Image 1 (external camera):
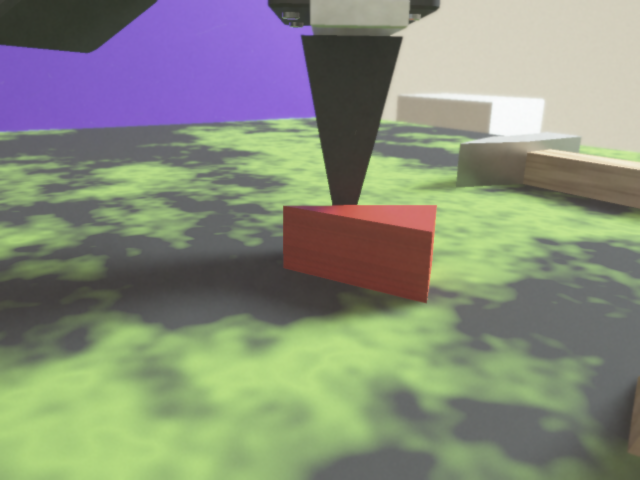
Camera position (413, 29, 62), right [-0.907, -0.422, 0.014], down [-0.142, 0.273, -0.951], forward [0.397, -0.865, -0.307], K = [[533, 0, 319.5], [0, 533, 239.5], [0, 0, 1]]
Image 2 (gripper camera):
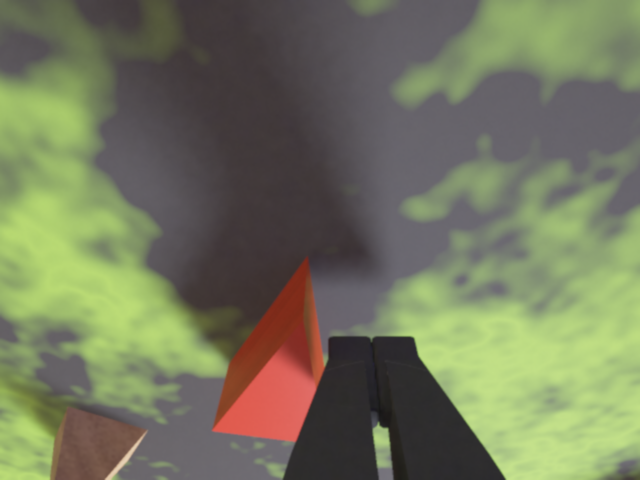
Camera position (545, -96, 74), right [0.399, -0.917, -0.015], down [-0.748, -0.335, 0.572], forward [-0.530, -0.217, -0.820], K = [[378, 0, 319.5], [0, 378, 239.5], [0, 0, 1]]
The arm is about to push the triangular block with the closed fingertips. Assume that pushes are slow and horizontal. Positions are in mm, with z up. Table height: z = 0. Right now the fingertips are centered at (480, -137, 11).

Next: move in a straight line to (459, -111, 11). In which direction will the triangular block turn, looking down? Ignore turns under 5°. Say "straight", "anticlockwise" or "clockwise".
anticlockwise
